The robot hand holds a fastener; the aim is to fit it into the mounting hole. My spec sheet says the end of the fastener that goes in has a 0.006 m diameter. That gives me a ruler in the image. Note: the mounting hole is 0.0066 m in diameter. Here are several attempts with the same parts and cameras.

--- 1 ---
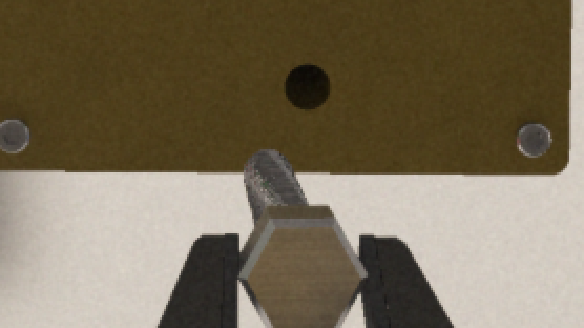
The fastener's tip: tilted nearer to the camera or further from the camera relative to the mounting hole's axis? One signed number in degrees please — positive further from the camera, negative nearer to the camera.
7
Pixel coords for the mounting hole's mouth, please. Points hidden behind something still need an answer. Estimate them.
[307, 87]

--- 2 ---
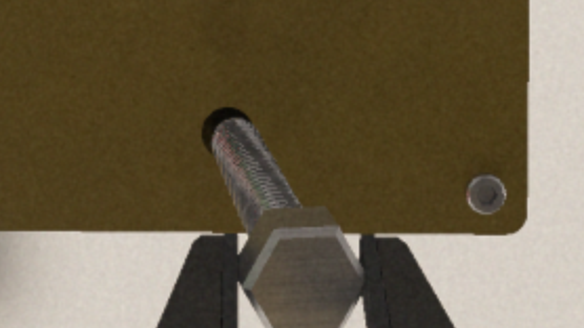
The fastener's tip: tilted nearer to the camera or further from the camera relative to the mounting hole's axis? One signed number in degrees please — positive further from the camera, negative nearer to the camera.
0
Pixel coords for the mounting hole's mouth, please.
[227, 133]

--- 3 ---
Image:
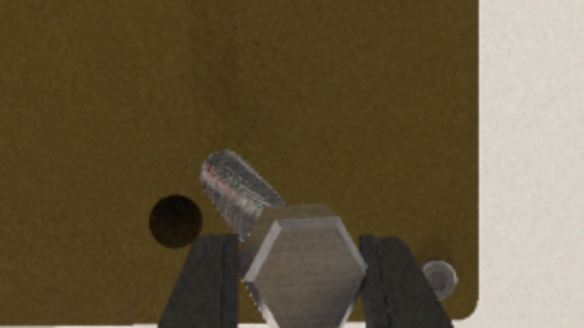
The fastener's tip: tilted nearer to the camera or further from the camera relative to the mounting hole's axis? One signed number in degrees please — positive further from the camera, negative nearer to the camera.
4
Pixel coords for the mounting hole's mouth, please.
[175, 221]

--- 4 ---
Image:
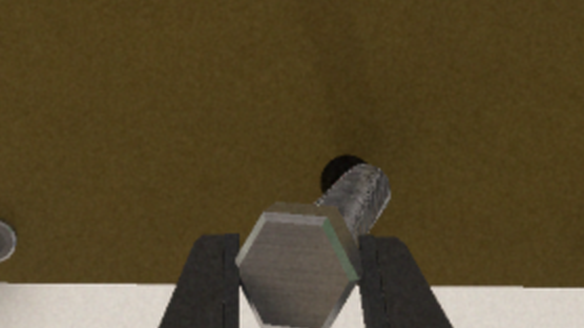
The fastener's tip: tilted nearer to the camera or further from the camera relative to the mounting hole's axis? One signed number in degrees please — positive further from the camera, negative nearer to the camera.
13
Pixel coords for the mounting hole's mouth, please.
[347, 182]

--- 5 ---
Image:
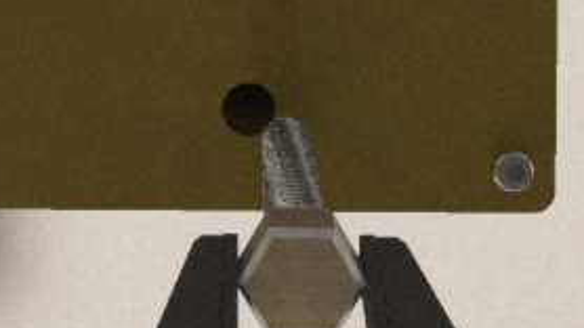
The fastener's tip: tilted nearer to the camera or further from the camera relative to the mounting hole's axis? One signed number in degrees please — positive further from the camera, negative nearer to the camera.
0
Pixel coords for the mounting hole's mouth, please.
[248, 109]

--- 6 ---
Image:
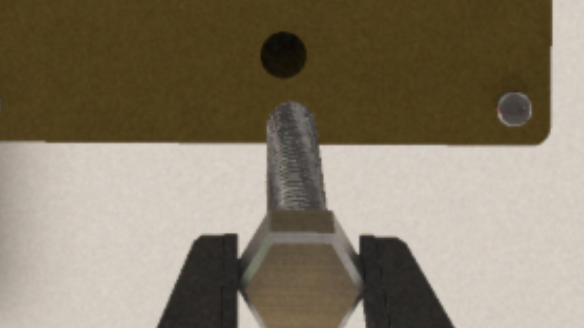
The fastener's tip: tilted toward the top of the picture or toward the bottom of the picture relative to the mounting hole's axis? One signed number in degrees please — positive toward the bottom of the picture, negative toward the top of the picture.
-3
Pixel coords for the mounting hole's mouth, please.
[283, 55]

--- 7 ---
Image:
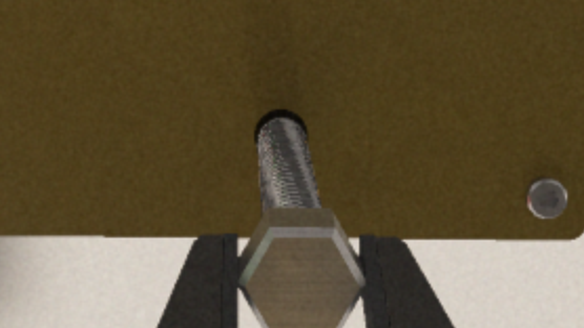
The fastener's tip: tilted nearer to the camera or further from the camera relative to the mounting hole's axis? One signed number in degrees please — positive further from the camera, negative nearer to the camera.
0
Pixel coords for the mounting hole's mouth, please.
[281, 135]

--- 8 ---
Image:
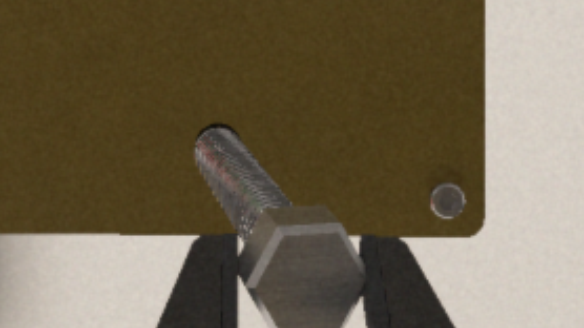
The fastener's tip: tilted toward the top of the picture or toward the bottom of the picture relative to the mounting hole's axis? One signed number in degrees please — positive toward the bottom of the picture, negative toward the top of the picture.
0
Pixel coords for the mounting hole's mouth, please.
[218, 146]
